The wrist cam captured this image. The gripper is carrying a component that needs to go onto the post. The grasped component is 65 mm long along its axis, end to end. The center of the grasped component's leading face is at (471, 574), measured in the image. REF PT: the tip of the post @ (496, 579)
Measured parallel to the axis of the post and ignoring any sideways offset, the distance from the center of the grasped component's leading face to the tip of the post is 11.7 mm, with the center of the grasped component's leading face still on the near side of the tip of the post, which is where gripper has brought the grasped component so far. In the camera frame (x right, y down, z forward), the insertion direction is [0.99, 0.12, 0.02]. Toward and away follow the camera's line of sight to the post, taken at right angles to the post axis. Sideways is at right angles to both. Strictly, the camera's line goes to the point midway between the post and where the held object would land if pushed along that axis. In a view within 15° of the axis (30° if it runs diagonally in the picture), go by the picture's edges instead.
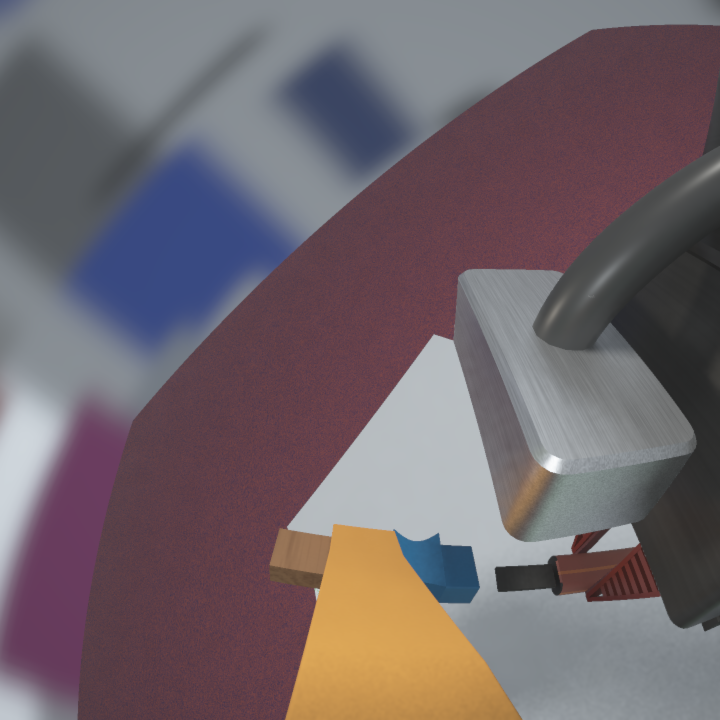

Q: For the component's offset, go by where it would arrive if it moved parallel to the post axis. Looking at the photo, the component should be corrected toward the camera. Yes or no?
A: No
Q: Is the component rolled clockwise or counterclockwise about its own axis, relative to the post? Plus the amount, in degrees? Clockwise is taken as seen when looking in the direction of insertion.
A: Counterclockwise, 14°
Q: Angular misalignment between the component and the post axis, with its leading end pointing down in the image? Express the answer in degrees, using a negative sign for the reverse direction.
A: 2
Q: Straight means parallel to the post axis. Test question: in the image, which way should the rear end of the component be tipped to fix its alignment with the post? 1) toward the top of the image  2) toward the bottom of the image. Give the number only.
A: 2
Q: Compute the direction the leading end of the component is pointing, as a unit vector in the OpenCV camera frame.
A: [0.99, 0.14, 0.01]
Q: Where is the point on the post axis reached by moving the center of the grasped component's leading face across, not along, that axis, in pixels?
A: (465, 580)
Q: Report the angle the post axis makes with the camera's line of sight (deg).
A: 66°
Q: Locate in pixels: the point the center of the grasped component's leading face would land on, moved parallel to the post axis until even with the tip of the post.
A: (502, 573)
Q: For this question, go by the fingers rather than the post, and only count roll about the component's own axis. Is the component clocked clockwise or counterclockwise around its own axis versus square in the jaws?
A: Clockwise
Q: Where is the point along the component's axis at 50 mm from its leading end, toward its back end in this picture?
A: (321, 562)
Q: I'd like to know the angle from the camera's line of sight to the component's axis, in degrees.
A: 70°
